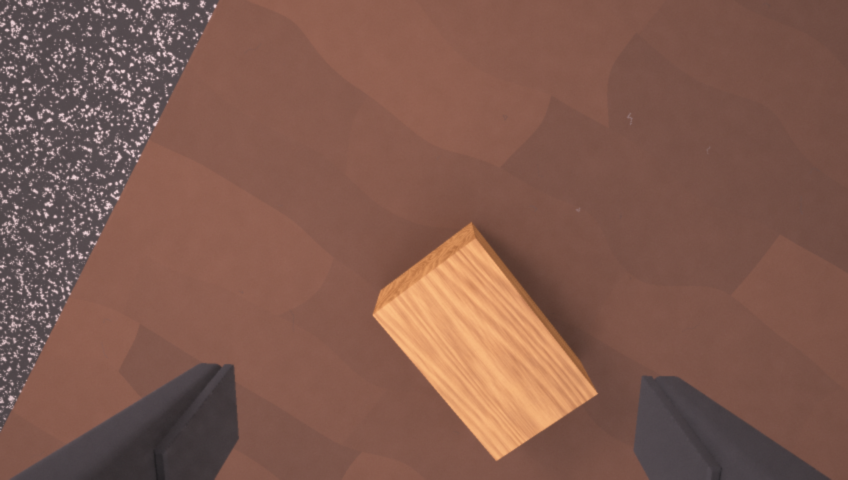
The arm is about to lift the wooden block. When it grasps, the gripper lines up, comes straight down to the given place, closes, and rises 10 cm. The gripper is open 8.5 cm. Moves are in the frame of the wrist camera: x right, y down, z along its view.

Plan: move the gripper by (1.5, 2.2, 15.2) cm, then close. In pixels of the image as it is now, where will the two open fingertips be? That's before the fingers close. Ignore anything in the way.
(371, 358) and (551, 363)

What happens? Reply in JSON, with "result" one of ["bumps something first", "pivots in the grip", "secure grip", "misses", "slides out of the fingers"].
{"result": "bumps something first"}
